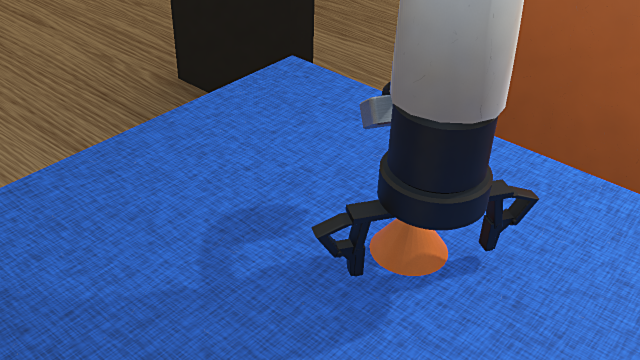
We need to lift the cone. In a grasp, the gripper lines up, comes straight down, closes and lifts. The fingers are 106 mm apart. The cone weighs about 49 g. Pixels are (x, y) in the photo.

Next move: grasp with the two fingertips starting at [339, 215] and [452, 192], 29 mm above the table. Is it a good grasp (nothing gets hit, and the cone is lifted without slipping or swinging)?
No
